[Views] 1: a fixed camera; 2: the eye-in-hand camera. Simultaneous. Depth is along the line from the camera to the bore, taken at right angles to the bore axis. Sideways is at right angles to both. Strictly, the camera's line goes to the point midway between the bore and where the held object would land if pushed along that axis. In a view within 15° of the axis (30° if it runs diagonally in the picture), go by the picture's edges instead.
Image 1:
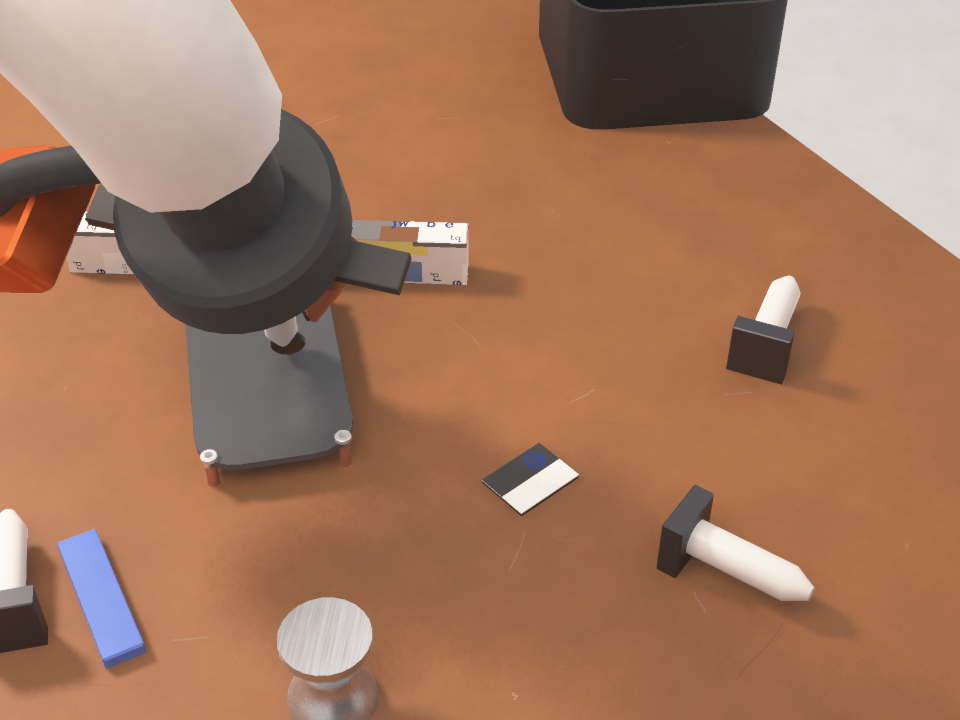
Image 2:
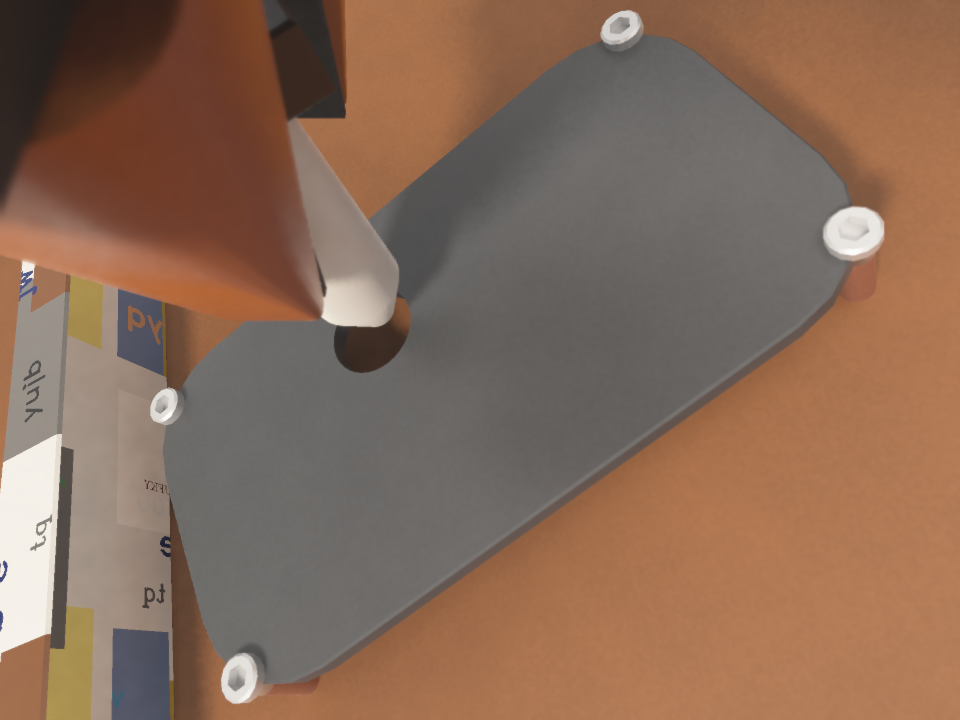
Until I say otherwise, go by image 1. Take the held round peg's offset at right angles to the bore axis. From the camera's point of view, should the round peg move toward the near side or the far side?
Toward the far side.

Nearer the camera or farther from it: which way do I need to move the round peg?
Farther from it.

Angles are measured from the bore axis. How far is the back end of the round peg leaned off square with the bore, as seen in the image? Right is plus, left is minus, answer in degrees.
-2°

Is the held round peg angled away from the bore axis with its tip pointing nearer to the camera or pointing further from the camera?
Further

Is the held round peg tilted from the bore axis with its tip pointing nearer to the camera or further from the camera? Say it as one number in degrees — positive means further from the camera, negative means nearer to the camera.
10

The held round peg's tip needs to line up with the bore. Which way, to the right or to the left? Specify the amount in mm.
2 mm right

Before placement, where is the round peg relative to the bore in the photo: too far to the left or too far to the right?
It's too far to the left.
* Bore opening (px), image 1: (287, 342)
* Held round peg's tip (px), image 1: (283, 341)
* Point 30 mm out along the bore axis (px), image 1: (281, 290)
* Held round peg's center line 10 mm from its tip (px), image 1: (280, 327)
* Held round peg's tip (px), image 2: (378, 311)
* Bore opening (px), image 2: (371, 329)
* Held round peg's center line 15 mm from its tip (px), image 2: (336, 261)
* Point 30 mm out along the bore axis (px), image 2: (247, 243)
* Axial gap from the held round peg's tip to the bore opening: 5 mm
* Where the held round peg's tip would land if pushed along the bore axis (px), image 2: (394, 323)
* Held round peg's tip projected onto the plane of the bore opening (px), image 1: (284, 349)

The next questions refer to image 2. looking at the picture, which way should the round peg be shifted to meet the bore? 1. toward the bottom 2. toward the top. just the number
1

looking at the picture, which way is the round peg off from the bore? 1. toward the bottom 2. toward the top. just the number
2
